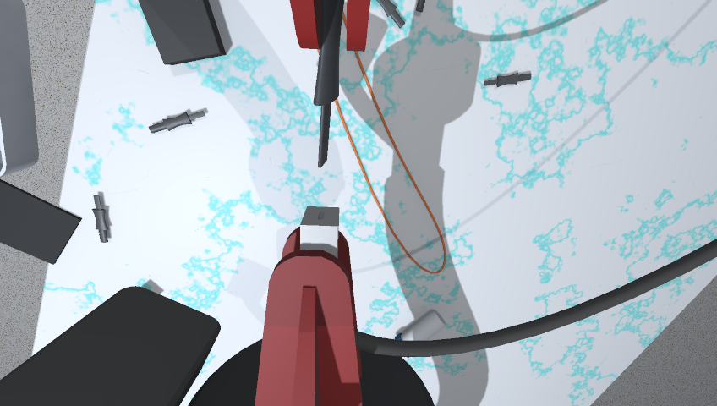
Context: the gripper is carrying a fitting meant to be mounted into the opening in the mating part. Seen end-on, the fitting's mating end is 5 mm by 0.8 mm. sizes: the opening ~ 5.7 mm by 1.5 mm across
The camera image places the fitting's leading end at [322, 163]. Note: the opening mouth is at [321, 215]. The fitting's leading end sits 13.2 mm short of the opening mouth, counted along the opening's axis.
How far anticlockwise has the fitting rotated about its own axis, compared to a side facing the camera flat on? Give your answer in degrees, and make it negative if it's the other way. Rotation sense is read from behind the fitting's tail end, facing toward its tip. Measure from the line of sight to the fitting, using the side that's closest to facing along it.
-18
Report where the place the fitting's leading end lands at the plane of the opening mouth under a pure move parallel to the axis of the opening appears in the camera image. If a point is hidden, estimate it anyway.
[321, 215]
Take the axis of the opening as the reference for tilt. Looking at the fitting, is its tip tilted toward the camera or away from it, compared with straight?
away
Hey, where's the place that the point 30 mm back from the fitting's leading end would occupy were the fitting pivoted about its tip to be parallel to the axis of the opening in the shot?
[324, 19]
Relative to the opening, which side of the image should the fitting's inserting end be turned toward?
Right
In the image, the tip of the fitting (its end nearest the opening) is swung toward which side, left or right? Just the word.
left
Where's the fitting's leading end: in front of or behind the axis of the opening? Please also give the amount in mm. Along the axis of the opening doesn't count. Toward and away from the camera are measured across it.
in front, 0.1 mm
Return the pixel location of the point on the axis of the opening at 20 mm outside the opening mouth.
[322, 134]
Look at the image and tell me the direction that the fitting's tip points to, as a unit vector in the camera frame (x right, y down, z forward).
[-0.12, 0.82, 0.56]
